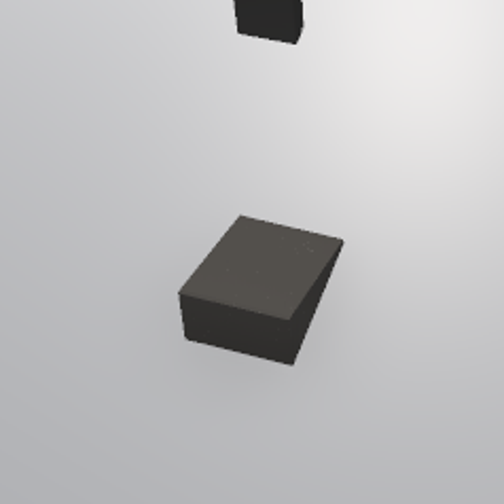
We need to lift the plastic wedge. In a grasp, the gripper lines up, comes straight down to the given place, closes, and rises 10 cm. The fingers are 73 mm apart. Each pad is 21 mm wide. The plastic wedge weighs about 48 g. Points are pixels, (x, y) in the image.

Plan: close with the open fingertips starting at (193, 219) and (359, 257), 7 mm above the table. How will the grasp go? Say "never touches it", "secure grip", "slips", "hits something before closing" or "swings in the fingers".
secure grip
